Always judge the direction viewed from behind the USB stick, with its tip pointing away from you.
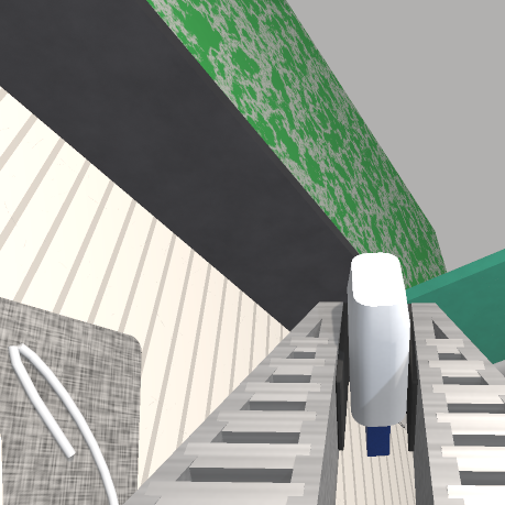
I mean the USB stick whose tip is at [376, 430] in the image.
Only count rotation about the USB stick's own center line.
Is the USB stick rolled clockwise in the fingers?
No
